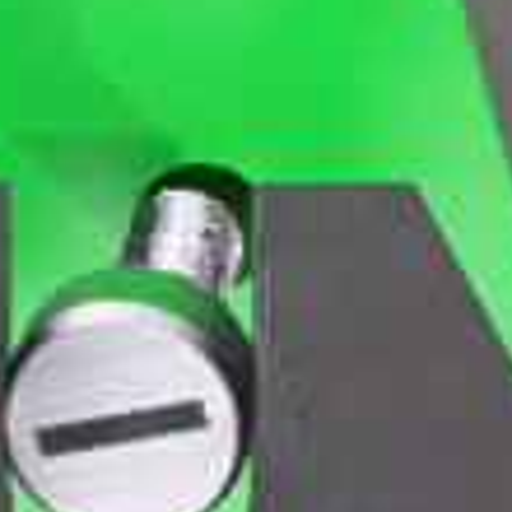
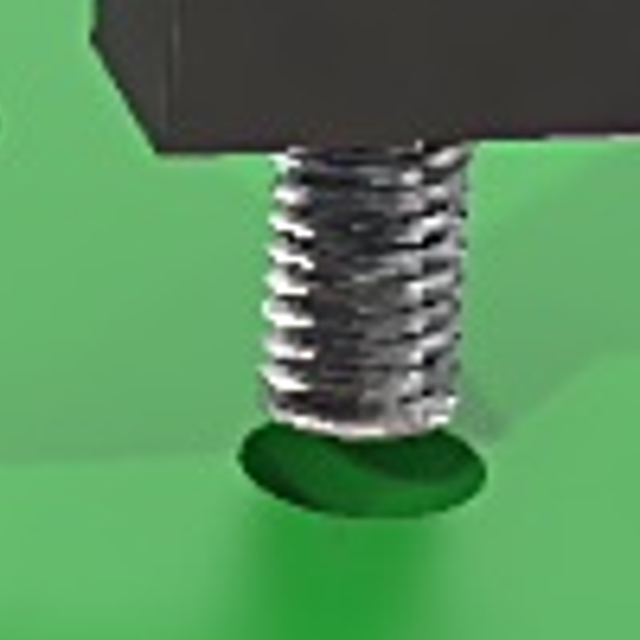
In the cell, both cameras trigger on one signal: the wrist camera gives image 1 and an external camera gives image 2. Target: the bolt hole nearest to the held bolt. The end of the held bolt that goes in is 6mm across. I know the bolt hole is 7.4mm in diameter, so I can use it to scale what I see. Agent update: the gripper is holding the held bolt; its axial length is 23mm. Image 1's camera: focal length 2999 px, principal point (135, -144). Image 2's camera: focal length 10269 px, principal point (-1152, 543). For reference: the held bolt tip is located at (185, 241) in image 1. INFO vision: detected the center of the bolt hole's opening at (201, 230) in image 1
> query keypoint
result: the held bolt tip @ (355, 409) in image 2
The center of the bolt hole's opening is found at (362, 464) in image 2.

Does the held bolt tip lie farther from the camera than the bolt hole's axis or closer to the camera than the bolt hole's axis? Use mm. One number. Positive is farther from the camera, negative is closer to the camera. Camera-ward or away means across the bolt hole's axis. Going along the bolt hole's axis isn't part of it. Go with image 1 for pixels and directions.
0
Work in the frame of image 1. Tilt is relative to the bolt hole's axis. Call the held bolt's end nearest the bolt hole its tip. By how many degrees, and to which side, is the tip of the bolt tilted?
6° to the right
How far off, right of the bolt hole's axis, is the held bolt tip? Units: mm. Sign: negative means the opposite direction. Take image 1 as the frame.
-1
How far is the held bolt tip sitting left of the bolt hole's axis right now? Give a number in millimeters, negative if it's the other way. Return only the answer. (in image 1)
1
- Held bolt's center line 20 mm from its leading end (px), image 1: (132, 397)
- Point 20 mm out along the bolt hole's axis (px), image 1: (194, 384)
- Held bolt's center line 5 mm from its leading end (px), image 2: (365, 251)
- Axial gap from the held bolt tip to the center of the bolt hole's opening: 1 mm
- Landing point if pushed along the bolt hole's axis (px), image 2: (351, 452)
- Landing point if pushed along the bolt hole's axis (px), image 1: (186, 231)
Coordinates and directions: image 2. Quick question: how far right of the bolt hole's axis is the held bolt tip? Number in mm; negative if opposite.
0
